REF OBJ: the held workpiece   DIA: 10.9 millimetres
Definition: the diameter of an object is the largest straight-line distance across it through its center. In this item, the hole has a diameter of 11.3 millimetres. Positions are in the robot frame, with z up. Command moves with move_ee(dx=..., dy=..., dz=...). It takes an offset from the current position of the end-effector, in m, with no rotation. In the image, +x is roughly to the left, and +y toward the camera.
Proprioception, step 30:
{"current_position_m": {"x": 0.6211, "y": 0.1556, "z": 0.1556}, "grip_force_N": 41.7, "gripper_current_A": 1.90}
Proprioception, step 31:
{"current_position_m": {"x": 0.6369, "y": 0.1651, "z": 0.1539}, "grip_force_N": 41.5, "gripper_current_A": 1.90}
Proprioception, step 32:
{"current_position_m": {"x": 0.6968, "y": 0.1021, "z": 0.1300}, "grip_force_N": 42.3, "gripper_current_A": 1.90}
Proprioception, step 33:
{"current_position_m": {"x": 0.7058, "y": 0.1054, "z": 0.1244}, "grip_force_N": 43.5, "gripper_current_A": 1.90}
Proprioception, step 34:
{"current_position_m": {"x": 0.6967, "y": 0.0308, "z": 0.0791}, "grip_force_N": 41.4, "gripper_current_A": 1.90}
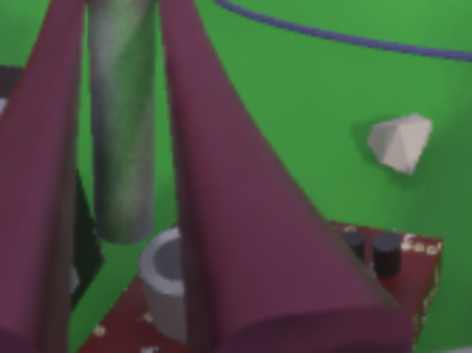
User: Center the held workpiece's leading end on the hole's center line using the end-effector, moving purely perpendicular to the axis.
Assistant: move_ee(dx=-0.0089, dy=0.0100, dz=0.0000)
